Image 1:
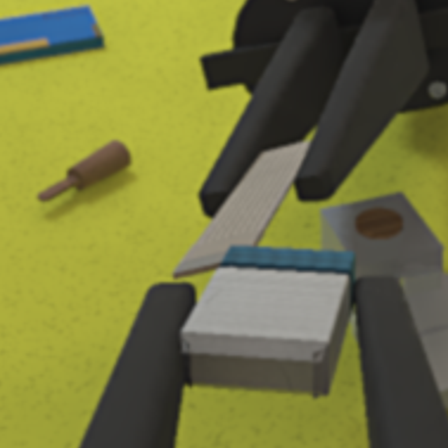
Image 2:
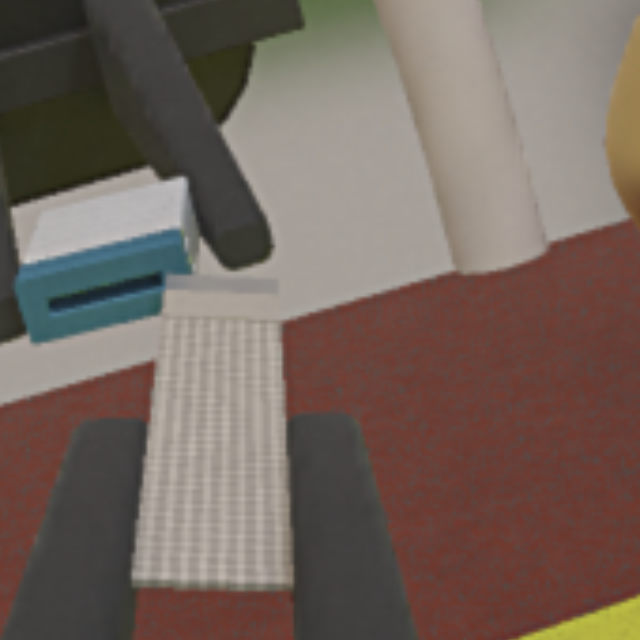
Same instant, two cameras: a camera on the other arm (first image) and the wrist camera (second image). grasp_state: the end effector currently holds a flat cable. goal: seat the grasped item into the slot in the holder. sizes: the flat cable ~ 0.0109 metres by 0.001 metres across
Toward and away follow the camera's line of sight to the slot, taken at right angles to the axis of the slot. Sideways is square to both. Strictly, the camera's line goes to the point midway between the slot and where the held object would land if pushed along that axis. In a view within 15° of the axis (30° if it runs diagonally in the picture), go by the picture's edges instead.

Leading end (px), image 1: (209, 268)
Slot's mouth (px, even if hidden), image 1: (292, 272)
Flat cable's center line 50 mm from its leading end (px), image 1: (286, 152)
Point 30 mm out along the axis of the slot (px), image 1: (327, 186)
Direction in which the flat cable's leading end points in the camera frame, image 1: [-0.14, 0.23, -0.96]
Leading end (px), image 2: (222, 280)
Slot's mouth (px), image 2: (105, 294)
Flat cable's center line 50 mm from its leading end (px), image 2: (213, 559)
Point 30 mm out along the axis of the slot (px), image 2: (77, 426)
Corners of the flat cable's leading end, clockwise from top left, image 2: (166, 273), (278, 278), (277, 287), (166, 282)
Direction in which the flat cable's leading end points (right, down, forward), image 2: [-0.06, -0.28, 0.96]
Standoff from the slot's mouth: 1.6 mm
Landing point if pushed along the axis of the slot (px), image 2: (222, 275)
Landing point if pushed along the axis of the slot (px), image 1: (206, 273)

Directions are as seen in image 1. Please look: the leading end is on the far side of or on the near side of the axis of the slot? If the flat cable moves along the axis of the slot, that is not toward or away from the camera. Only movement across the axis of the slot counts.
Far side

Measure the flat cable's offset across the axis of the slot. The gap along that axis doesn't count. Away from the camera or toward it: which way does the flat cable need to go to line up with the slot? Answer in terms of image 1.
toward

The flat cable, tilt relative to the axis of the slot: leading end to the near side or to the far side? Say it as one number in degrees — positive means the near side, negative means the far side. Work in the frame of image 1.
1

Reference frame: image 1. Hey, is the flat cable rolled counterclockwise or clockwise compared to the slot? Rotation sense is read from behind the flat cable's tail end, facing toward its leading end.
Clockwise

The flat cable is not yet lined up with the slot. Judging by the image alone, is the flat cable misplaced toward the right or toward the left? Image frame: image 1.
Toward the left

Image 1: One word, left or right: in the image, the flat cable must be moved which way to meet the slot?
right

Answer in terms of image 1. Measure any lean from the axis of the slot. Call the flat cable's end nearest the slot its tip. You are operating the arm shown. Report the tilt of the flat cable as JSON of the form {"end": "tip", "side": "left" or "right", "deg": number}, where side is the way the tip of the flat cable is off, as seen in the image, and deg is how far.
{"end": "tip", "side": "left", "deg": 2}

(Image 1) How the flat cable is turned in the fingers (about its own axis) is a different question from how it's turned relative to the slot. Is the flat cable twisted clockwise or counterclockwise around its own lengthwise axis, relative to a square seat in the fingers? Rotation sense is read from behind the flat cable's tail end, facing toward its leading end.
Clockwise
